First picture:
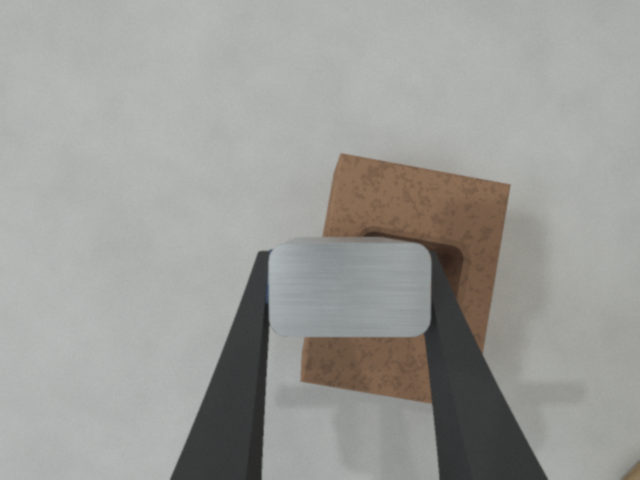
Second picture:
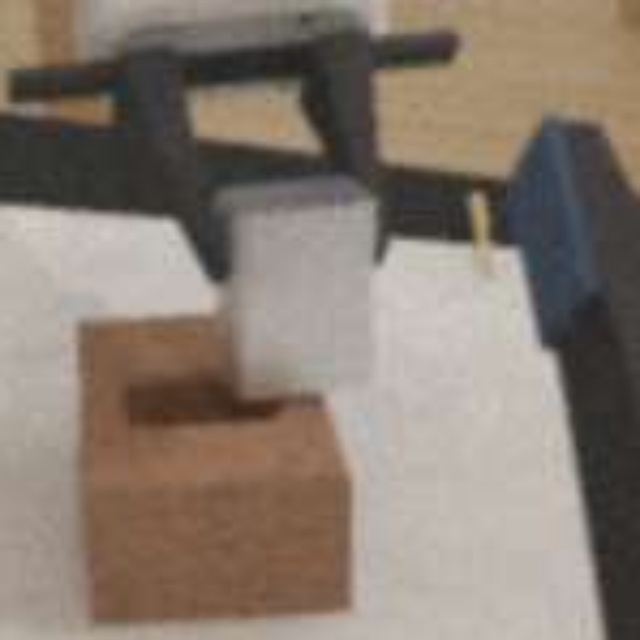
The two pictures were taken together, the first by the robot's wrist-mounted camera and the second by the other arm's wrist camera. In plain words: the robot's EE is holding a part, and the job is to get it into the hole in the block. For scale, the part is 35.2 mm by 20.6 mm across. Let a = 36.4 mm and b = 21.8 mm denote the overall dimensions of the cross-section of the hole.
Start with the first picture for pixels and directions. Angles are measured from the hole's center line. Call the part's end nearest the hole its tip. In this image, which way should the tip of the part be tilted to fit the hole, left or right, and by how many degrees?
Left, 1.8 degrees
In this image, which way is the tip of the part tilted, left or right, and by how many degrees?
Right, 1.8 degrees
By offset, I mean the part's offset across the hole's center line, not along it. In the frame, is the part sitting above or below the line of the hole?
Above
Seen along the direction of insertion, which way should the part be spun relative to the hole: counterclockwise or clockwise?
It should be spun clockwise.
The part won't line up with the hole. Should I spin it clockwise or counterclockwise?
Spin it 10.1° clockwise.
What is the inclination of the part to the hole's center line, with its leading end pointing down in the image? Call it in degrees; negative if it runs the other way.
-3.0
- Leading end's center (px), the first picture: (339, 268)
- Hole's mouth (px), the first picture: (410, 269)
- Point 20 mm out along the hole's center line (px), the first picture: (427, 273)
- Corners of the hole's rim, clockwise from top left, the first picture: (363, 229), (467, 247), (457, 310), (352, 292)
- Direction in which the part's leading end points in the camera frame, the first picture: [0.00, -0.03, 1.00]
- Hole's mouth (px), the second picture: (199, 396)
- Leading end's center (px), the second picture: (294, 374)
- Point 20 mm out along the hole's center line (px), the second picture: (195, 324)
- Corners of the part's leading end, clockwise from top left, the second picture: (214, 364), (347, 348), (378, 384), (238, 402)
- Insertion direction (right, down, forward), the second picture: [0.07, 0.95, 0.31]
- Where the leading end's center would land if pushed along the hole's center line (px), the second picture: (295, 383)
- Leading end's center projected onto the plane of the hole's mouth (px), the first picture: (338, 267)
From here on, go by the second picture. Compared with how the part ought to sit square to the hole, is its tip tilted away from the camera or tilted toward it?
Toward it
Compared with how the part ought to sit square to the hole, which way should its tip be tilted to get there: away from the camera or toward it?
Away from the camera
